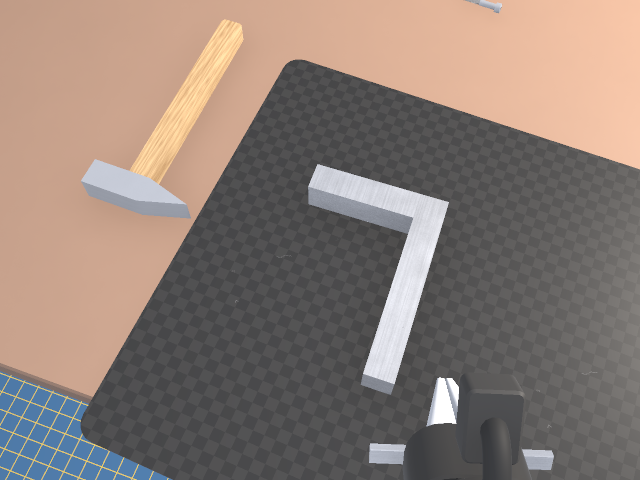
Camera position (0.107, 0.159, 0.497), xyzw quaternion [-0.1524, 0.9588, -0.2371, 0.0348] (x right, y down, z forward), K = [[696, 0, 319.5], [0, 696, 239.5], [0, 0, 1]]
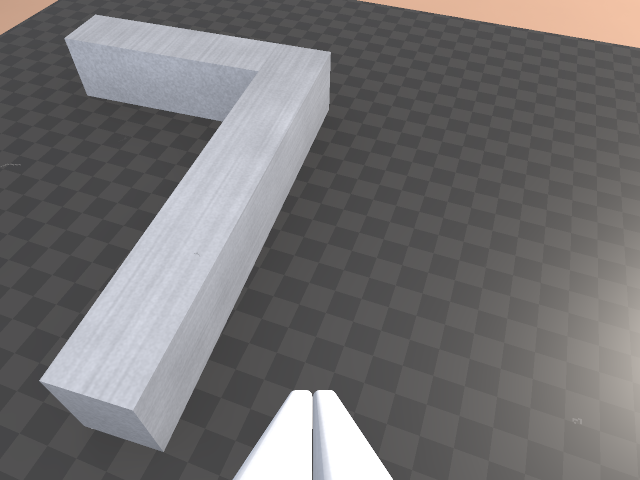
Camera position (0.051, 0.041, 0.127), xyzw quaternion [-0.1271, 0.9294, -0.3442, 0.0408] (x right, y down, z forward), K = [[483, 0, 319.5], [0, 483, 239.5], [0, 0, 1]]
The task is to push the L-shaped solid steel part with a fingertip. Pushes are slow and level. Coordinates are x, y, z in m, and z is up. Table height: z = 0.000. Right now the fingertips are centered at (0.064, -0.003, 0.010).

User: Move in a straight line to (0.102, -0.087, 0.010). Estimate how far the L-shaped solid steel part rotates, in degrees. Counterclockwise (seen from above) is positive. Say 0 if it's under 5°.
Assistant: 0

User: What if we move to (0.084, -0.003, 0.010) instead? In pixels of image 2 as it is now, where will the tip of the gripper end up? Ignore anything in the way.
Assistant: (233, 384)

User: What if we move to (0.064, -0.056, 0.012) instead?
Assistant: (359, 242)

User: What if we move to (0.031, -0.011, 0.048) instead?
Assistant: (491, 334)

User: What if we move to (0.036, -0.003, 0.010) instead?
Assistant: (426, 437)
